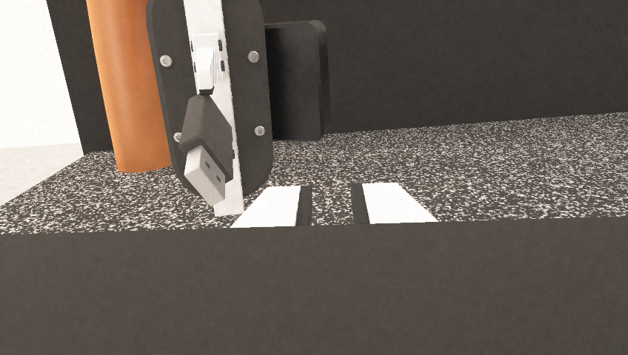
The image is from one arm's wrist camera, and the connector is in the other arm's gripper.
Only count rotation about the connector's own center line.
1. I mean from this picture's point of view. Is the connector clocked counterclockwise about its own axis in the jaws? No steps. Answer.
Yes
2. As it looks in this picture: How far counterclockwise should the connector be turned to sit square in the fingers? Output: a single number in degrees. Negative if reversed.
-26
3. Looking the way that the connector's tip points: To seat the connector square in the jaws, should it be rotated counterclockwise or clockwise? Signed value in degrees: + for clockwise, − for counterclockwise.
-26
